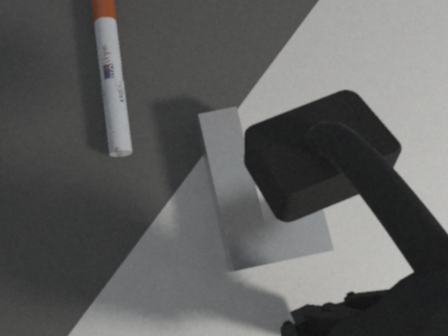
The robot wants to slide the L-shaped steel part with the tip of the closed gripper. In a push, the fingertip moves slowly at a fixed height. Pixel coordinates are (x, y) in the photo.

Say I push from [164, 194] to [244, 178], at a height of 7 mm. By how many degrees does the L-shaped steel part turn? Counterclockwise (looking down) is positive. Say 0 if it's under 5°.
-29
